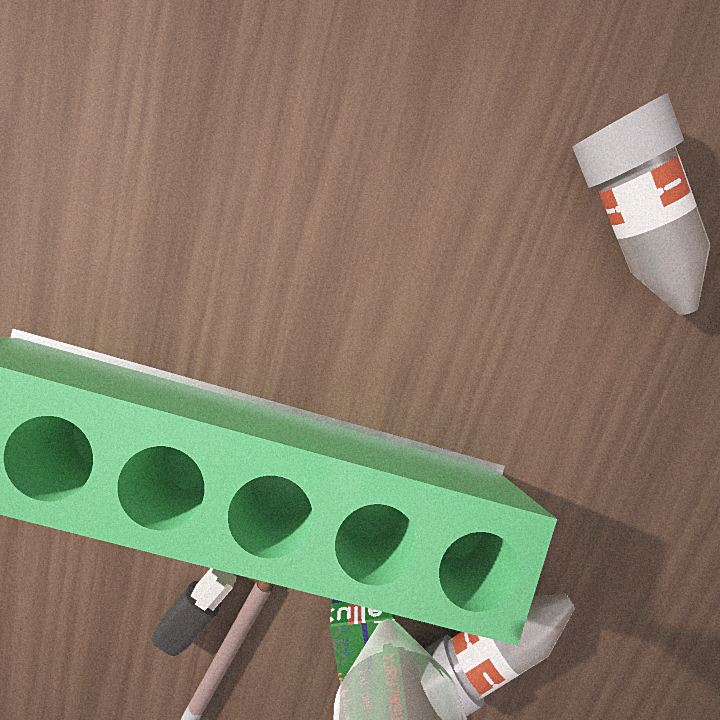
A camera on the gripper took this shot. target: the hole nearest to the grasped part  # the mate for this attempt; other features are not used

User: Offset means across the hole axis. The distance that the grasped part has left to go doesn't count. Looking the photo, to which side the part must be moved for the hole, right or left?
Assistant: Right
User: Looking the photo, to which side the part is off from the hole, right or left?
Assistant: Left
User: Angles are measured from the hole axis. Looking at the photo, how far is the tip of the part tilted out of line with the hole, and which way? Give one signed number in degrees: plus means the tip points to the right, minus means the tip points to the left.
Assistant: 2°
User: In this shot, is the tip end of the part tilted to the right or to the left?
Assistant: It's tilted to the right.
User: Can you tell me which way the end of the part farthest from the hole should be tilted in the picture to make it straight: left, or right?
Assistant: Right
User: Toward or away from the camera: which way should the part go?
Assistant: Toward the camera
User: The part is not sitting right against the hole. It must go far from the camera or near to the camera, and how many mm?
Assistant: Near to the camera, by 5 mm.
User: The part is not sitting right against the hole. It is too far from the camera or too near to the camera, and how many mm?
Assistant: Too far from the camera, by 5 mm.
